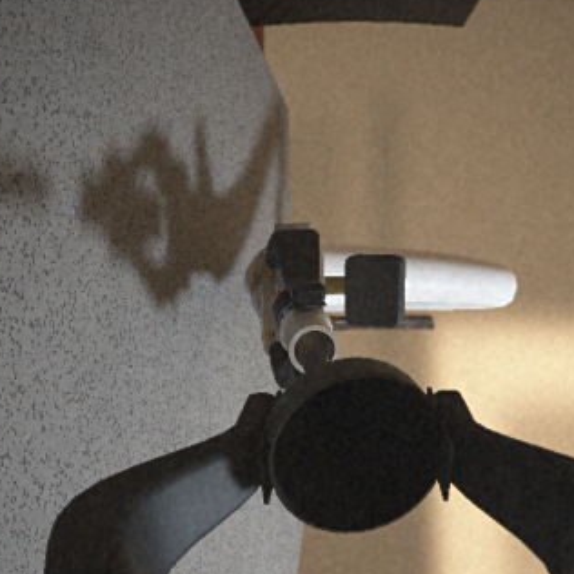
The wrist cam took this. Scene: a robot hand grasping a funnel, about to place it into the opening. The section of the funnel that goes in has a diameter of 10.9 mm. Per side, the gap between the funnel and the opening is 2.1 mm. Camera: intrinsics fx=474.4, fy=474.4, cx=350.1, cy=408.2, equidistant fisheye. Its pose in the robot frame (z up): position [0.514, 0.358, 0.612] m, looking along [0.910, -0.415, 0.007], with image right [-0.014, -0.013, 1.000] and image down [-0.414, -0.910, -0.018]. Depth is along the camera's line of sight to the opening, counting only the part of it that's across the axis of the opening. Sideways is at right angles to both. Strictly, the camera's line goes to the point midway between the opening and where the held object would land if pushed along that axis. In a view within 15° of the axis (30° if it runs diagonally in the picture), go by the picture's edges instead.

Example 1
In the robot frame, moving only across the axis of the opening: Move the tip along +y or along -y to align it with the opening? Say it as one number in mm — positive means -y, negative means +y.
2.7

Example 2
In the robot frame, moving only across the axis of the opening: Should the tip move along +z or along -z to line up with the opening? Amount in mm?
2.5 mm +z

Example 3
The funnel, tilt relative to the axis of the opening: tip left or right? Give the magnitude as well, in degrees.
0 degrees

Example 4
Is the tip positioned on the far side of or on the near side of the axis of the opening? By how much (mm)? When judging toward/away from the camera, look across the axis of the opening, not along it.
3.4 mm to the near side

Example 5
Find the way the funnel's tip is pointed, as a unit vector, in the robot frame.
[0.98, 0.00, -0.20]

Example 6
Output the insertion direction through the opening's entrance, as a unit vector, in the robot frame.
[0.98, 0.00, -0.19]
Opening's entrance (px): [314, 350]
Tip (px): [315, 362]
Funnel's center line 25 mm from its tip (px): [328, 390]
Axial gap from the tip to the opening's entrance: 21.1 mm
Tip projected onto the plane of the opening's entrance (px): [307, 344]
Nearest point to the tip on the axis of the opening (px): [323, 369]
